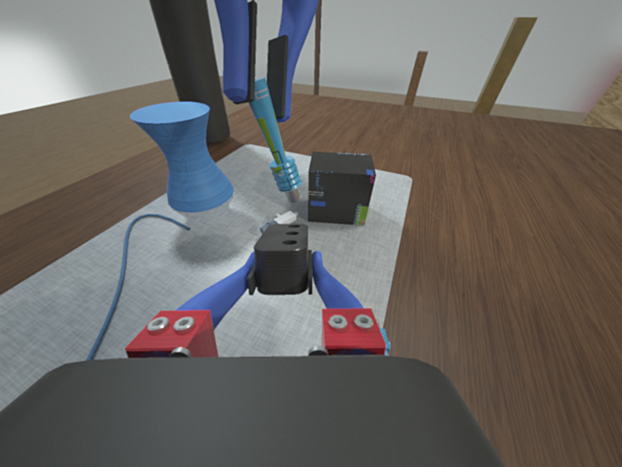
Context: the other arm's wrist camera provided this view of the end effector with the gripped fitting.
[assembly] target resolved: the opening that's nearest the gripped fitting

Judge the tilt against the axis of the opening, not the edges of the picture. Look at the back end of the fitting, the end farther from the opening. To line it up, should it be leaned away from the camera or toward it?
Away
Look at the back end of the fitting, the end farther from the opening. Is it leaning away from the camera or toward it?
Toward it
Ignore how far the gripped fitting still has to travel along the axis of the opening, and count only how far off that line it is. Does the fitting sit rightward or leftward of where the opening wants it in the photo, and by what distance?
Rightward, 2 mm
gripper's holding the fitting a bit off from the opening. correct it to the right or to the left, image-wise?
to the left
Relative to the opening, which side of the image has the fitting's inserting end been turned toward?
Right
